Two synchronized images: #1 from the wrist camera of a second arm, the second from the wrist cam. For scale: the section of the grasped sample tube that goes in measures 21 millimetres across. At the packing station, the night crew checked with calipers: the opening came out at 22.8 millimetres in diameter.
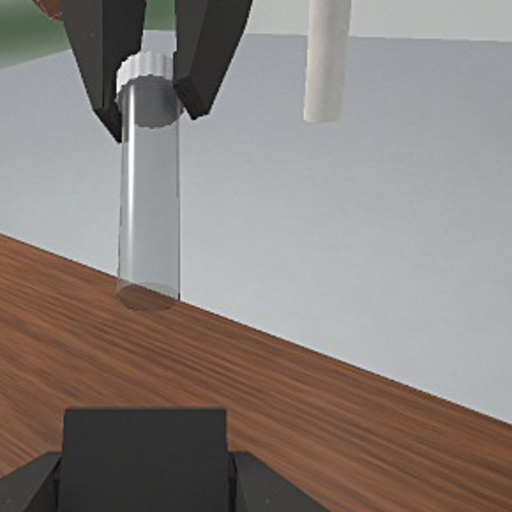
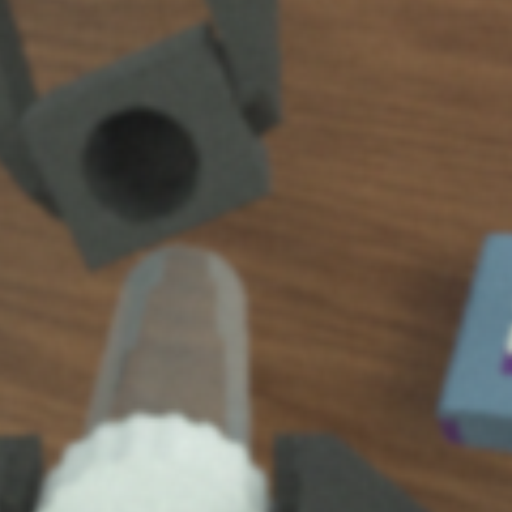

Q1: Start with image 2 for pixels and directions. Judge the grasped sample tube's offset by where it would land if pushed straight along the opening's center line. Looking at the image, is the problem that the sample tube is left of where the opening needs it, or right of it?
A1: It's right of it.
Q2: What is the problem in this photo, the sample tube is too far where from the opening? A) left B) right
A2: B
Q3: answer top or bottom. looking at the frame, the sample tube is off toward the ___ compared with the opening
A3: bottom
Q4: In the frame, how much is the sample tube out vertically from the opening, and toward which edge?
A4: 14 mm, toward the bottom edge
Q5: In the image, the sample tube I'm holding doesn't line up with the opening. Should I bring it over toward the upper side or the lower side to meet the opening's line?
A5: upper
